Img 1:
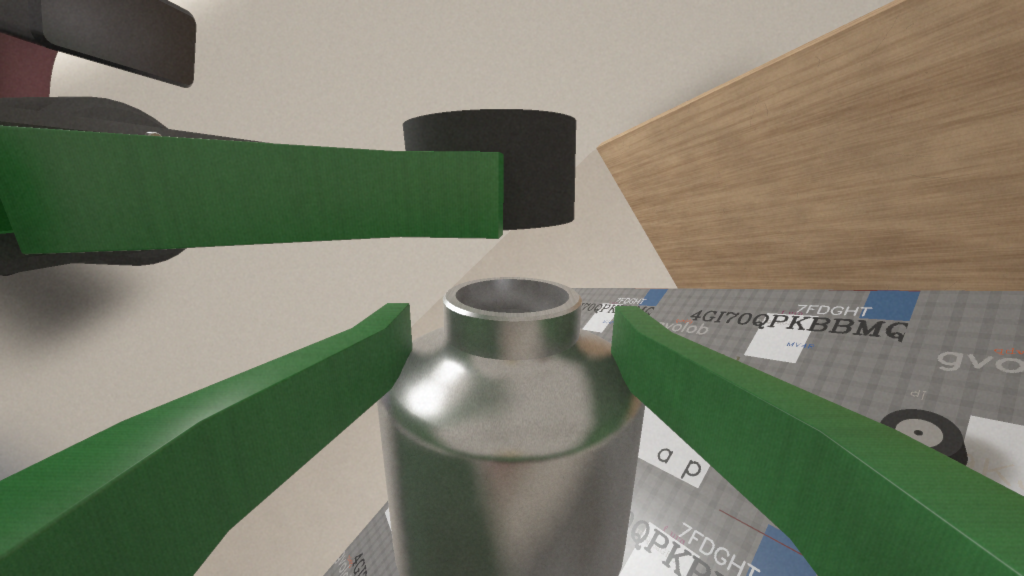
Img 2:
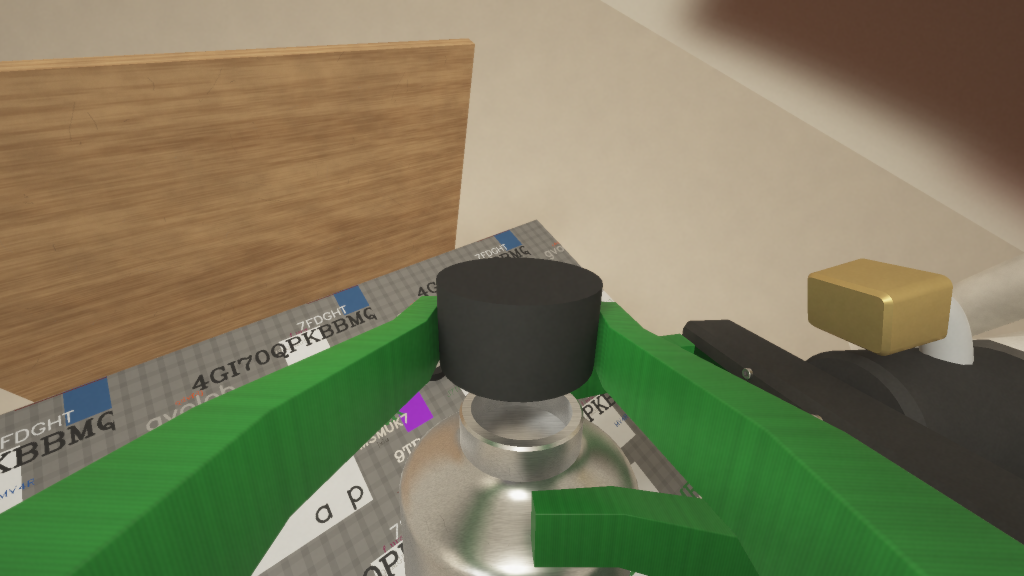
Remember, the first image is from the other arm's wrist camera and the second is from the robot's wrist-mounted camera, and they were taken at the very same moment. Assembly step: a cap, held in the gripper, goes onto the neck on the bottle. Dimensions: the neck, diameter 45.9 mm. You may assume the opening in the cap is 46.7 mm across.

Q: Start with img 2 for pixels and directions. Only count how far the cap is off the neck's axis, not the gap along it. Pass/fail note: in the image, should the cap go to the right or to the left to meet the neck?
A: To the right
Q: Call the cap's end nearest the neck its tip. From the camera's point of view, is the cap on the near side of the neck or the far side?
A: The near side.
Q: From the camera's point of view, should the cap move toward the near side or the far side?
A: Toward the far side.
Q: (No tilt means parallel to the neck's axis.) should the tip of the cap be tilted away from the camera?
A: no
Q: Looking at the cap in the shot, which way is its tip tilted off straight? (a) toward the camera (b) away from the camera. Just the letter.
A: b
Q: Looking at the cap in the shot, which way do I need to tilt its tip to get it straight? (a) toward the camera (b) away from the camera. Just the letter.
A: a
